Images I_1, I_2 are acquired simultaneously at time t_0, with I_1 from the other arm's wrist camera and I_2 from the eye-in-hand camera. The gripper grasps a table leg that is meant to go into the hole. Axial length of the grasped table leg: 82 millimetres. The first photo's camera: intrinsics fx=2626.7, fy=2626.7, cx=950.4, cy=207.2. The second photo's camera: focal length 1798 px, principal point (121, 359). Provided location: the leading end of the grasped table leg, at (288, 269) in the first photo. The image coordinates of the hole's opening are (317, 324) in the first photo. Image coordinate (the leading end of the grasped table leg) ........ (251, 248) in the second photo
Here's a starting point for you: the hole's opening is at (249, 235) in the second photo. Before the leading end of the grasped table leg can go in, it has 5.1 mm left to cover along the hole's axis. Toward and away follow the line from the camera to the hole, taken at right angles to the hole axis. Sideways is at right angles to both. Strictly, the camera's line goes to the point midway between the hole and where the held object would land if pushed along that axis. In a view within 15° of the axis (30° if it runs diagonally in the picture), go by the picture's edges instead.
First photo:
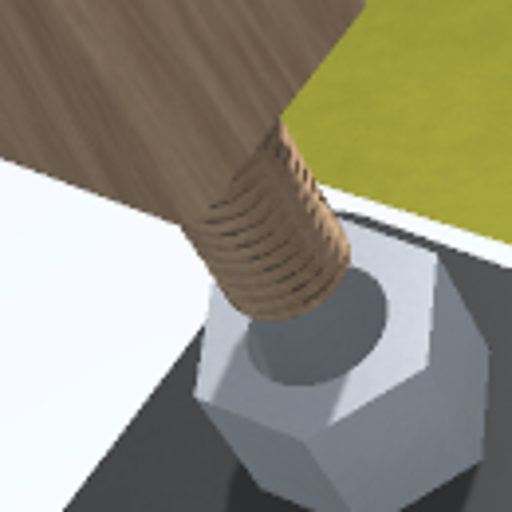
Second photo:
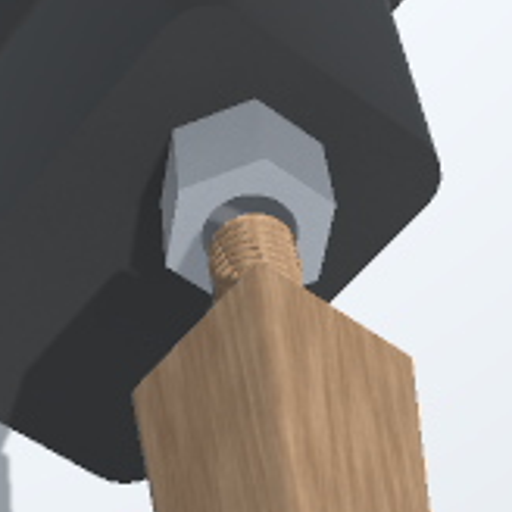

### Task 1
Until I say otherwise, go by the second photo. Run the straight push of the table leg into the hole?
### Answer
No. Shift the table leg 2 mm farther from the camera. Then push it straight in.
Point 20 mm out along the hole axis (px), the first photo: (215, 162)
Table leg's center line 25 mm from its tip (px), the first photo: (154, 52)
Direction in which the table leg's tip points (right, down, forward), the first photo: [0.15, 0.59, 0.79]
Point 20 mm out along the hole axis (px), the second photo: (265, 341)
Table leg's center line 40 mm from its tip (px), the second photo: (288, 489)
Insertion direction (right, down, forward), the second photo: [-0.02, -0.61, 0.80]
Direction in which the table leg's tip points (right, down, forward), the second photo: [-0.03, -0.61, 0.80]
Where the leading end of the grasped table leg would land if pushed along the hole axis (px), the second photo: (247, 223)
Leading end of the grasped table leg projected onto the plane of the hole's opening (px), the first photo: (312, 307)
